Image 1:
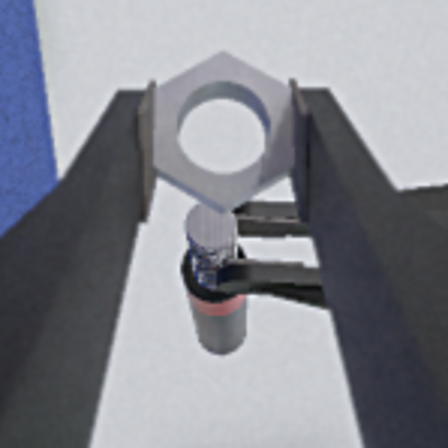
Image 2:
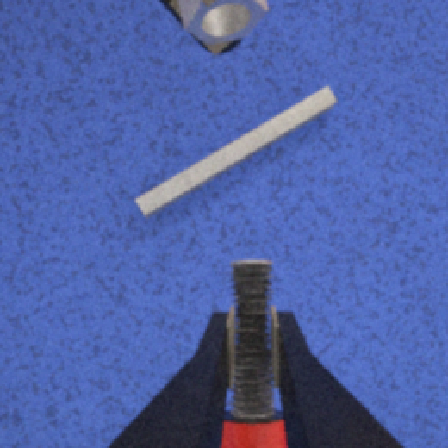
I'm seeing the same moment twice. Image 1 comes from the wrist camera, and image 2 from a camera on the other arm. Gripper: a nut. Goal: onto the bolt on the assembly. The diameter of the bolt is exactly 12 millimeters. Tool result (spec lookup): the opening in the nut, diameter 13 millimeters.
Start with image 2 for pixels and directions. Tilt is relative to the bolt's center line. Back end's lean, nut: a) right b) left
b
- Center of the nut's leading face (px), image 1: (222, 141)
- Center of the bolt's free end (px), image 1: (210, 224)
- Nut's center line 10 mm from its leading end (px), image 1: (223, 126)
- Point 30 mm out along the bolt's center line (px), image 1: (205, 178)
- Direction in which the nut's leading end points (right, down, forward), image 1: [0.02, 0.28, 0.96]
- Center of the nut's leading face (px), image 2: (226, 20)
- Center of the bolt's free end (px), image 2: (251, 262)
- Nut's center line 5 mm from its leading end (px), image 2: (222, 1)
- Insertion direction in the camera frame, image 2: [0.01, 1.00, -0.01]
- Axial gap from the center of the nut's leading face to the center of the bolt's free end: 62.3 mm
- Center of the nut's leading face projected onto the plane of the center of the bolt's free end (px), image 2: (228, 260)
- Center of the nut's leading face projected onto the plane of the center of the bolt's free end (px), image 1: (226, 250)
